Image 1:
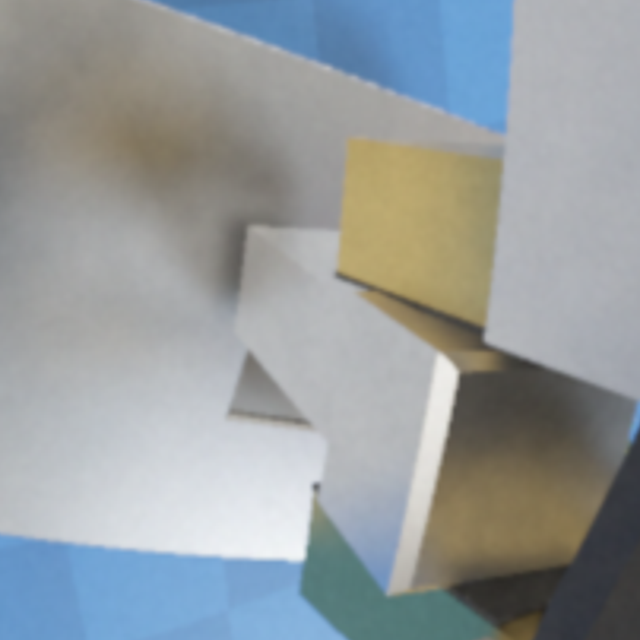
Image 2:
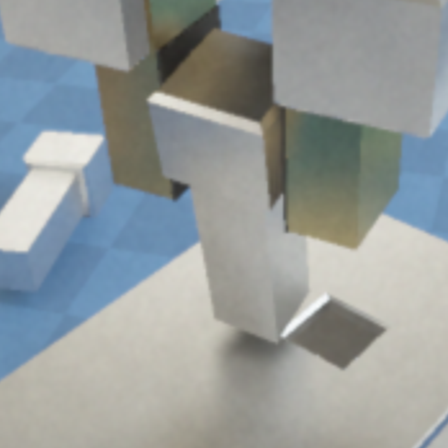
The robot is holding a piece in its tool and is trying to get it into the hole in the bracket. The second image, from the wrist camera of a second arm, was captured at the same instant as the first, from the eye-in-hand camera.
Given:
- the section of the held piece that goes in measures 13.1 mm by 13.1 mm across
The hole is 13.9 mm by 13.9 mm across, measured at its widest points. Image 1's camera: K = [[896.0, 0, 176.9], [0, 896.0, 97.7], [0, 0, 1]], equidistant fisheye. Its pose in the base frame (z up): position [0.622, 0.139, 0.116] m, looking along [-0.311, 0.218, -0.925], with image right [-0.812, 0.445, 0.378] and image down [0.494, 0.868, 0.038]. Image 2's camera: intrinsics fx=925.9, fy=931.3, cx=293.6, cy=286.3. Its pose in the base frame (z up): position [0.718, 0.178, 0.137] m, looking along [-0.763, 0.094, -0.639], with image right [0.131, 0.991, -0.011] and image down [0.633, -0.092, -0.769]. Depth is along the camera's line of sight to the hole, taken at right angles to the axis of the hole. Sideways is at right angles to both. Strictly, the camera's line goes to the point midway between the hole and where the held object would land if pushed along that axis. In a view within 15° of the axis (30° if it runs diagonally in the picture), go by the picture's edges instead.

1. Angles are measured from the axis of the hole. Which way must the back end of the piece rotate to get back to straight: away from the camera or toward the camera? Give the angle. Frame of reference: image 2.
Away from the camera, 11°
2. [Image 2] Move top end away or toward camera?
away
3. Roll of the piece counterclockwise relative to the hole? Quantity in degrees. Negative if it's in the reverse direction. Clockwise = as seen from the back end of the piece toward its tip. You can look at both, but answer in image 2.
+12
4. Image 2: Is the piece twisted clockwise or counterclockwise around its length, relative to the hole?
counterclockwise
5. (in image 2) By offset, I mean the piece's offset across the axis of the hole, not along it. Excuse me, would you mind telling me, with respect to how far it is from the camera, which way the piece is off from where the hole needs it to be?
Too far from the camera
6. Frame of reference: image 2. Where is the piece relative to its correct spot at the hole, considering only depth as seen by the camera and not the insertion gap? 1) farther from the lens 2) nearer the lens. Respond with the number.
1
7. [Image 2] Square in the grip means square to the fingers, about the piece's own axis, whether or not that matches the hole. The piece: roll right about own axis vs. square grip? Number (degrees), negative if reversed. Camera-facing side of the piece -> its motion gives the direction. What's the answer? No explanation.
-2
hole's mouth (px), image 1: (291, 373)
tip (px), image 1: (293, 281)
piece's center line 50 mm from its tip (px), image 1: (514, 460)
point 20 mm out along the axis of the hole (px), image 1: (379, 426)
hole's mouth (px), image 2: (335, 330)
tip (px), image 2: (262, 305)
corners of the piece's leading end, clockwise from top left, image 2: (248, 269), (309, 291), (277, 343), (214, 319)
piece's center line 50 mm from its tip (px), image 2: (237, 88)
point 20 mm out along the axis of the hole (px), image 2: (337, 244)
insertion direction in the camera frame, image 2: [0.01, 0.77, 0.64]
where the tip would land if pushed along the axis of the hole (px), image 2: (263, 321)
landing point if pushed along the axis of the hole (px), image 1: (277, 274)
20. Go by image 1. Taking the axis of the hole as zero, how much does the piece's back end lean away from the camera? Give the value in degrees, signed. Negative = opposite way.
-8
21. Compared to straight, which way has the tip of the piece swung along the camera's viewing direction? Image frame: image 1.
Away from the camera
